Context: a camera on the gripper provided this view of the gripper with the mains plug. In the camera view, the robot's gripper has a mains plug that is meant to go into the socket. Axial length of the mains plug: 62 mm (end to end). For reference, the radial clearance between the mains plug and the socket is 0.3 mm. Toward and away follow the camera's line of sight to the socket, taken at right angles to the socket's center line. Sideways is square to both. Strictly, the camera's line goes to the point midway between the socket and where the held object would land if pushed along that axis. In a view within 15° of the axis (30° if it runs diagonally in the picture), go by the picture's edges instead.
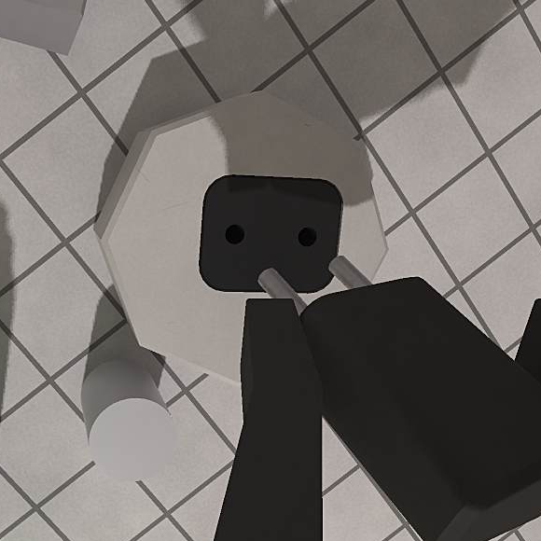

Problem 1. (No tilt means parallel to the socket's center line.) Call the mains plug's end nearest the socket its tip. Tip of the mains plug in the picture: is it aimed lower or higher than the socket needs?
higher
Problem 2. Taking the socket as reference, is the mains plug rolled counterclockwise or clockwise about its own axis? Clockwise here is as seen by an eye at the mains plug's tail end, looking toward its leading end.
Counterclockwise
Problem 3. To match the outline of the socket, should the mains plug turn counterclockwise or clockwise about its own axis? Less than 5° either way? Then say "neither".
neither
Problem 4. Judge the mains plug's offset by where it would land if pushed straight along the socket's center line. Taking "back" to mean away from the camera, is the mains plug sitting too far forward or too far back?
too far forward
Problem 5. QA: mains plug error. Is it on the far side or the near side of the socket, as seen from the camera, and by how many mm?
Near side, 0.7 mm
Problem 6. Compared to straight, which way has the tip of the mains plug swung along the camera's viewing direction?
Toward the camera
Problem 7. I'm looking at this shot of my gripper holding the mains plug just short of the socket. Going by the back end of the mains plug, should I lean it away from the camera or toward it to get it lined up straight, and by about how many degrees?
Toward the camera, 30.3°
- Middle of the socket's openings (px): [271, 235]
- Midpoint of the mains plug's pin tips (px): [301, 268]
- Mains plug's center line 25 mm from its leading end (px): [376, 347]
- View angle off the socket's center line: 20.2°
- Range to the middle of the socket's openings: 18.2 cm
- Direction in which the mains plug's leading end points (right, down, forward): [-0.43, -0.63, 0.64]
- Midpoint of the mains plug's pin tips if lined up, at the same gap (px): [312, 252]
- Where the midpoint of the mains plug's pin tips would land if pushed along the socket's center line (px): [262, 249]
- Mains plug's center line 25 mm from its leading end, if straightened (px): [352, 292]
